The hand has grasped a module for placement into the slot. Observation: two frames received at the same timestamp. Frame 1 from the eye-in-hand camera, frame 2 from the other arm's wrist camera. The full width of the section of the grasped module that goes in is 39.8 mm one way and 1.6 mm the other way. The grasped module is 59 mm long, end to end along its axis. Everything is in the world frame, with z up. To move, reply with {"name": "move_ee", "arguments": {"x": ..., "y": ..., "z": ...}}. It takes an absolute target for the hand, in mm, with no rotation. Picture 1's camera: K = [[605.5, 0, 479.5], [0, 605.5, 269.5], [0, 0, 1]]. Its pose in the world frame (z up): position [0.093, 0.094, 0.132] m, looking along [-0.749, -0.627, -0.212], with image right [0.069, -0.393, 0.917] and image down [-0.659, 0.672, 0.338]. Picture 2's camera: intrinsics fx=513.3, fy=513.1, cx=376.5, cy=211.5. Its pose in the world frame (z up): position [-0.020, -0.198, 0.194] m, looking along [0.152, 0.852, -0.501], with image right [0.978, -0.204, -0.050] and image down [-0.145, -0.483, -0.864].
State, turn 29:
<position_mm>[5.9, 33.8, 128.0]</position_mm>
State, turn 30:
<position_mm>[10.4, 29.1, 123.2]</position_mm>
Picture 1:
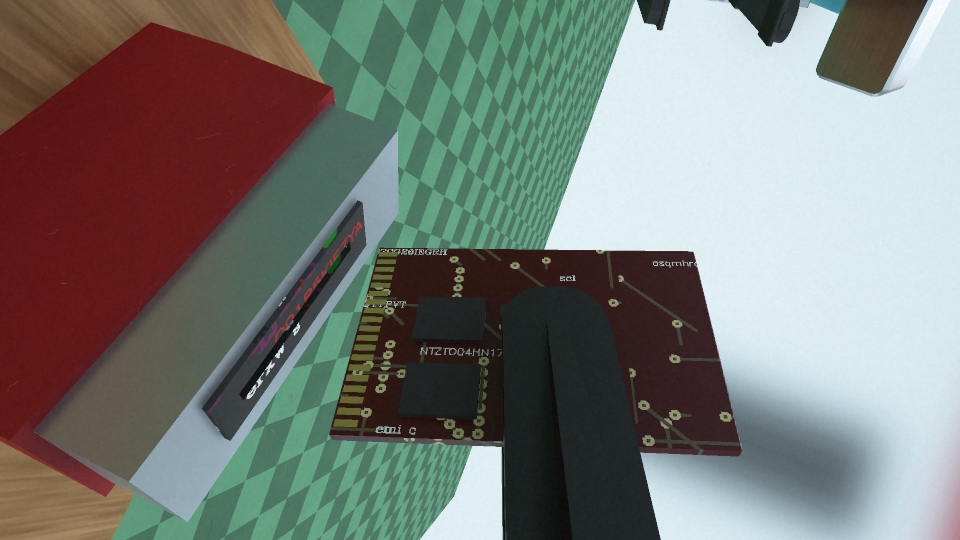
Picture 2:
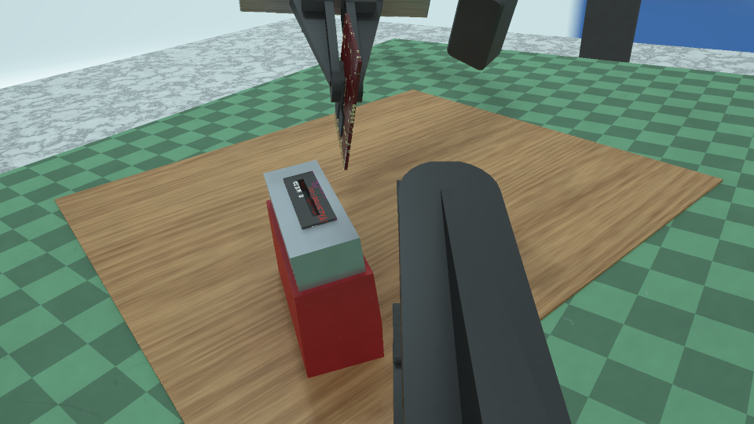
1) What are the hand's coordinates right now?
[10.4, 29.1, 123.2]
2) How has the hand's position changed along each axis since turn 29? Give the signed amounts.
[4.5, -4.7, -4.8]
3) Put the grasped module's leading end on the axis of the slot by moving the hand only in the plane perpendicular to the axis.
{"name": "move_ee", "arguments": {"x": -11.6, "y": 18.6, "z": 121.2}}
